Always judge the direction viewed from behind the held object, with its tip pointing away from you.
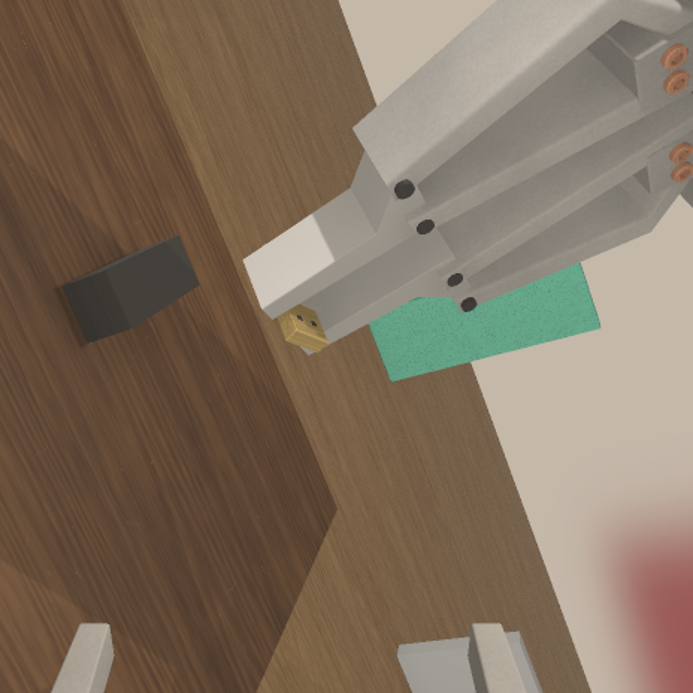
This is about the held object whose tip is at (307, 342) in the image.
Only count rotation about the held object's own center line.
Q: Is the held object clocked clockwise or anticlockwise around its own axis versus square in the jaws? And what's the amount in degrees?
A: clockwise, 20°
